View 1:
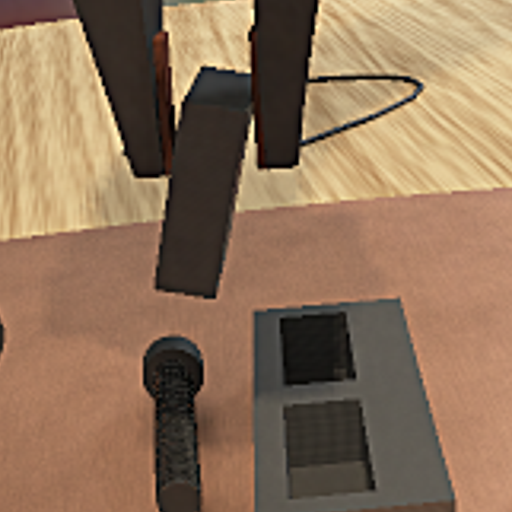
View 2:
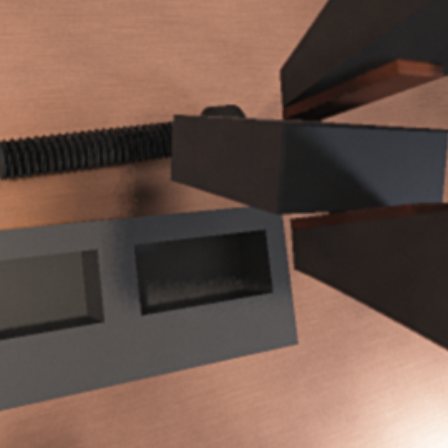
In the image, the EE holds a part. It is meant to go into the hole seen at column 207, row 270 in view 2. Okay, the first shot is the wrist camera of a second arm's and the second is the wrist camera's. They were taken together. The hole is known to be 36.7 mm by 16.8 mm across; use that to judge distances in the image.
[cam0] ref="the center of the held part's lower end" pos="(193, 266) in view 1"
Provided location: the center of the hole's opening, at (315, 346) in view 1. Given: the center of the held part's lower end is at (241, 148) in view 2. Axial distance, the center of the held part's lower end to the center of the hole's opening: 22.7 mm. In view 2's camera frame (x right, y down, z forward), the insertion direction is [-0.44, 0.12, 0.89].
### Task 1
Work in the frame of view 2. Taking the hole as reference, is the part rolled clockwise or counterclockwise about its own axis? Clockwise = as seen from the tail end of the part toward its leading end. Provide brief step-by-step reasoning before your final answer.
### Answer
Across its leading end, its midline runs from (240, 177) to (243, 119)
Matched to the hole, that would run from (241, 177) to (241, 119)
So it's rolled about 3° clockwise
=> Clockwise
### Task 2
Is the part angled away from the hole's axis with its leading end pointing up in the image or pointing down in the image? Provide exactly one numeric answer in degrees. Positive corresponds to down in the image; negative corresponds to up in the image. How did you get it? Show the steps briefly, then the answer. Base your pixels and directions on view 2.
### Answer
Leading end at (241, 148)
30 mm back along its center line: (323, 161)
If it were straight, that would be at (322, 119)
The difference has a component of 41.4 px down in the image
At about 5.63 px/mm, that's 41.4 / 5.63 = 7.4 mm
Its tail end leans asin(7.4 / 30) = 14° that way, so its leading end points up in the image
=> -14
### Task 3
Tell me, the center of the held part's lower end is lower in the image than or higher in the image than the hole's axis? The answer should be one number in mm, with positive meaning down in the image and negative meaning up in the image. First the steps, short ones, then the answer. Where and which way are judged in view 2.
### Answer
Leading end at (241, 148), hole at (207, 270)
Gap along the axis ≈ 22.7 mm
Pushed straight in, it lands at (199, 164)
Its miss has a component of 105.7 px up in the image
Scale that way ≈ 3.97 px/mm
Offset = 105.7 / 3.97 = 26.6 mm
=> -26.6
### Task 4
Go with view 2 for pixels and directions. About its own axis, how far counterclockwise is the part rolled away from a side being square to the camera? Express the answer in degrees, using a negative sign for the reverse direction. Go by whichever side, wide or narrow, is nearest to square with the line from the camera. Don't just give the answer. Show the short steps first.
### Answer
Across its leading end, its midline runs from (240, 177) to (243, 119)
Square to the camera, that would run from (237, 177) to (246, 120)
So it's rolled about 7° counterclockwise
=> +7
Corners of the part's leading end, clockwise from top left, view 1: (175, 236), (226, 245), (213, 299), (155, 290)
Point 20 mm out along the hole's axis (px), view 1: (309, 268)
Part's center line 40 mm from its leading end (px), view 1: (221, 97)
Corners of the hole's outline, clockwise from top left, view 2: (133, 244), (265, 229), (273, 292), (141, 316)
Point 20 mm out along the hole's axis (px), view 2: (245, 270)
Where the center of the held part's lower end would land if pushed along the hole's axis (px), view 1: (203, 355)
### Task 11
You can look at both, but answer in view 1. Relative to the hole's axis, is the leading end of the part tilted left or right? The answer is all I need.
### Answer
Left
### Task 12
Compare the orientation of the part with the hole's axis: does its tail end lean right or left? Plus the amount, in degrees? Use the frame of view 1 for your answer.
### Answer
Right, 14 degrees
